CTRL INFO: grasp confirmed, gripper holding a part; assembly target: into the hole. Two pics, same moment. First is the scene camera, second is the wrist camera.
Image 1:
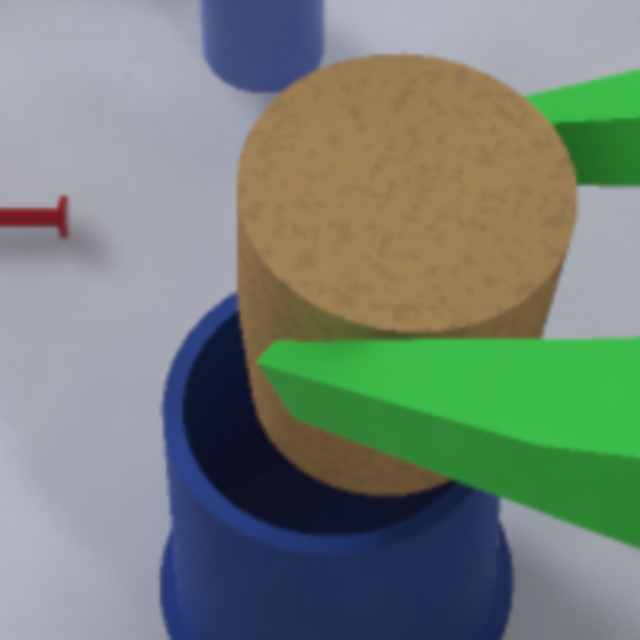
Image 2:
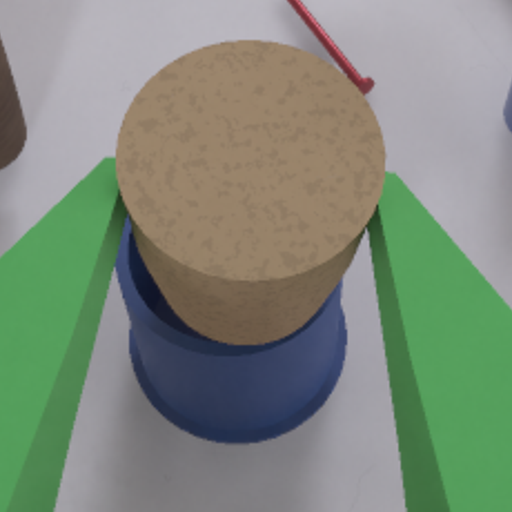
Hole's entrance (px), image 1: (333, 405)
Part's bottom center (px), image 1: (379, 386)
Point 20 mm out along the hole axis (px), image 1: (331, 305)
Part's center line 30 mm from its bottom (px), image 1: (402, 229)
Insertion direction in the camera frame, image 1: [-0.05, 0.58, 0.82]
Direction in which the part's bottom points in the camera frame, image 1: [-0.13, 0.58, 0.80]
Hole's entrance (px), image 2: (229, 246)
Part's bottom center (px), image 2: (244, 260)
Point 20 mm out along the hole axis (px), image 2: (223, 187)
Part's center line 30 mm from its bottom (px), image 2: (249, 178)
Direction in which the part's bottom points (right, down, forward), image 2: [0.01, 0.45, 0.89]
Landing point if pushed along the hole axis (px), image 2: (245, 270)
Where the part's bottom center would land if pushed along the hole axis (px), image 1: (379, 405)
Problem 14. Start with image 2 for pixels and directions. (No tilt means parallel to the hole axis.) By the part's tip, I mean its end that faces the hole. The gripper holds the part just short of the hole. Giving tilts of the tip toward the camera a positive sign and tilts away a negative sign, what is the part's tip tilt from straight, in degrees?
-4°
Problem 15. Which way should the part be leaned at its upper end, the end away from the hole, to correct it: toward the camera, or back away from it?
Back away from it
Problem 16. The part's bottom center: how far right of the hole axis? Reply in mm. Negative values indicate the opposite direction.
2.3
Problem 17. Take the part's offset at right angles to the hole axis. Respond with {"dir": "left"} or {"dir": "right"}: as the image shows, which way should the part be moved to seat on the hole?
{"dir": "left"}
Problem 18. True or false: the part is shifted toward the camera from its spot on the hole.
True
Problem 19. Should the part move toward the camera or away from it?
away
